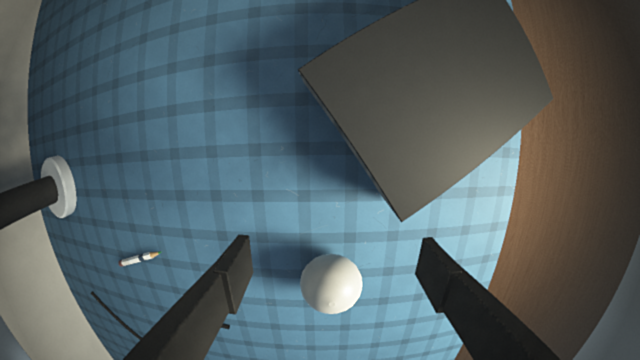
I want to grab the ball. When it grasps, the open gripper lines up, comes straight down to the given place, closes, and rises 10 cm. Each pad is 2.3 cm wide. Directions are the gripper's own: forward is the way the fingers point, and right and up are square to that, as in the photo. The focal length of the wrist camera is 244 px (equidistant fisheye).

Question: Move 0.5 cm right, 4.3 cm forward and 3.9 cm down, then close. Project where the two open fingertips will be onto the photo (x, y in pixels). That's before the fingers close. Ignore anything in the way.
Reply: (276, 269) and (396, 270)

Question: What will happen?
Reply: It slips out as the fingers close.

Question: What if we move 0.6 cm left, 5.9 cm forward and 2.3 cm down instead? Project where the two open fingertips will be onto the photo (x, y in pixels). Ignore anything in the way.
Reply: (264, 241) and (381, 243)

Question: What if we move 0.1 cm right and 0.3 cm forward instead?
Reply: (253, 252) and (417, 254)

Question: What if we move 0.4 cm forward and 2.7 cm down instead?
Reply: (257, 288) and (407, 289)

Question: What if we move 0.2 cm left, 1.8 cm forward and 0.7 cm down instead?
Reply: (256, 249) and (403, 251)

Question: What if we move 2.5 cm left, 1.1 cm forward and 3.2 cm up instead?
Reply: (212, 192) and (379, 197)

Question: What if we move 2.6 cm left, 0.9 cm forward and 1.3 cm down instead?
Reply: (217, 261) and (369, 268)

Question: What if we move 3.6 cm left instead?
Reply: (195, 248) and (357, 258)

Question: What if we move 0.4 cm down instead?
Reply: (252, 261) and (416, 263)
